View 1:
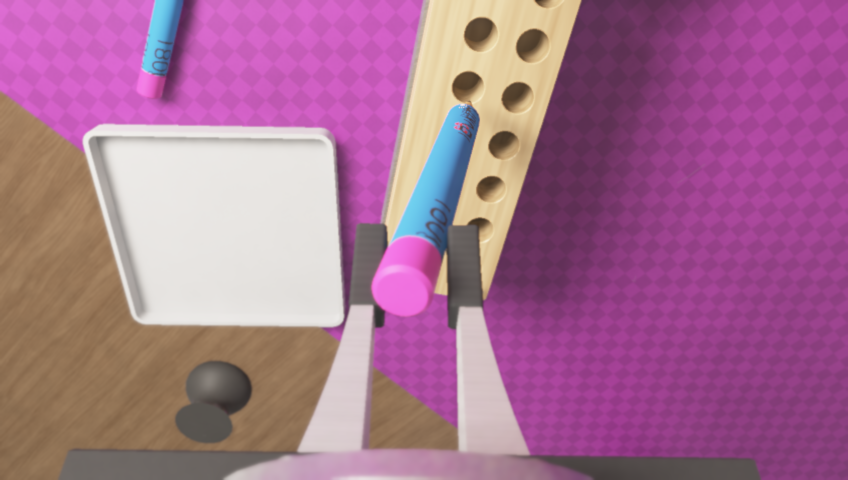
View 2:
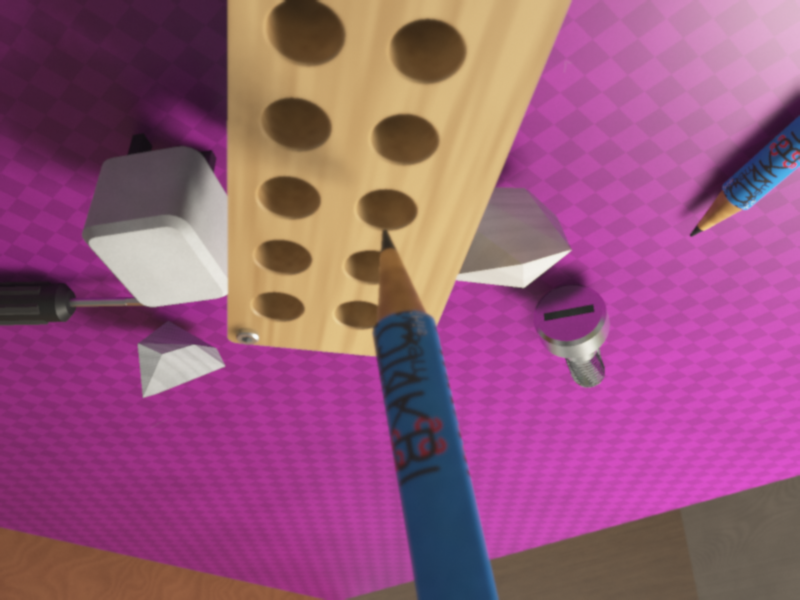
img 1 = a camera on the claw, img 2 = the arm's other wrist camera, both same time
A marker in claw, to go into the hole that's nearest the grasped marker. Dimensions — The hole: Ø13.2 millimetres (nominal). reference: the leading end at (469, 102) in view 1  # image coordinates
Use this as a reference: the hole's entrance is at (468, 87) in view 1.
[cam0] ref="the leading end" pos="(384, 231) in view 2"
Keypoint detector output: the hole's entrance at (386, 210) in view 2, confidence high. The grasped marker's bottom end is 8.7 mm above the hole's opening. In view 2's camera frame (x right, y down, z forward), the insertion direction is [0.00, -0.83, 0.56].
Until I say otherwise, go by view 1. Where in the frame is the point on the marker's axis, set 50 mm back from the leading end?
(454, 144)

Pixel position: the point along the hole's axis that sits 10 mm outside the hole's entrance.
(470, 94)

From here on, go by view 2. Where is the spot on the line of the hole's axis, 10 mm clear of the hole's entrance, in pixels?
(385, 246)

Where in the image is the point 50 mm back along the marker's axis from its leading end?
(428, 452)

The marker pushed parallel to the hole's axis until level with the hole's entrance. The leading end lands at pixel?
(385, 200)

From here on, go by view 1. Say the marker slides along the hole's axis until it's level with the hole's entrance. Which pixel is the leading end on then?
(468, 96)

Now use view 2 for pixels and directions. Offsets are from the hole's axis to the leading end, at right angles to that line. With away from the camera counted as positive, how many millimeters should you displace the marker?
3 mm

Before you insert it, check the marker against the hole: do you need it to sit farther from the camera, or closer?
Farther

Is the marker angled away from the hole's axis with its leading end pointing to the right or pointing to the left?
Left

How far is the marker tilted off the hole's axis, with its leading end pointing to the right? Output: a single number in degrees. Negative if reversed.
-10
